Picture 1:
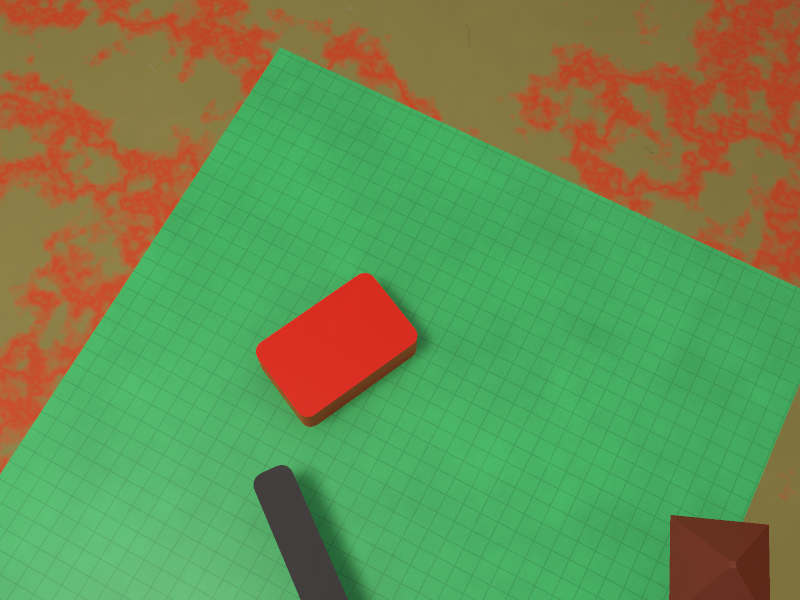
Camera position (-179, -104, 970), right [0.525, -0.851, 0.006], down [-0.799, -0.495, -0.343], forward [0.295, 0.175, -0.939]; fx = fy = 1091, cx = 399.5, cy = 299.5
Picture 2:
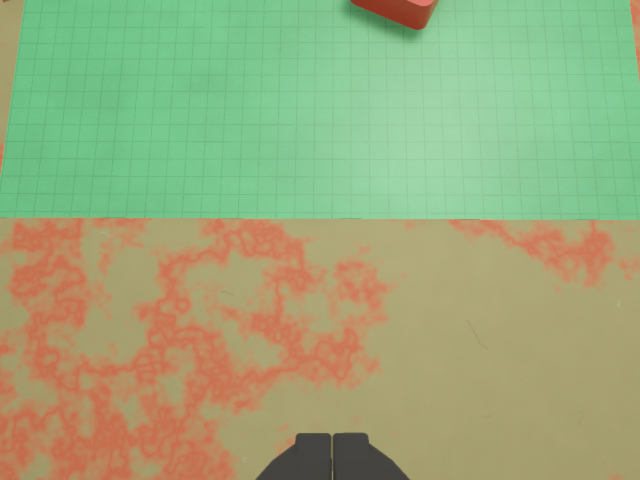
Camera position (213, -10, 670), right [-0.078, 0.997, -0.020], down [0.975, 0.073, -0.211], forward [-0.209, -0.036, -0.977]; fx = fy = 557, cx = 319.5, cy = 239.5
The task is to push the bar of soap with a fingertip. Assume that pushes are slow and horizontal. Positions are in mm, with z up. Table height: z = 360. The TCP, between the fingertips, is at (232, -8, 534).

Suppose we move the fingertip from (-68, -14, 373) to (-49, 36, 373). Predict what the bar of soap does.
It slides, and turns clockwise by about 45° (seen from above).
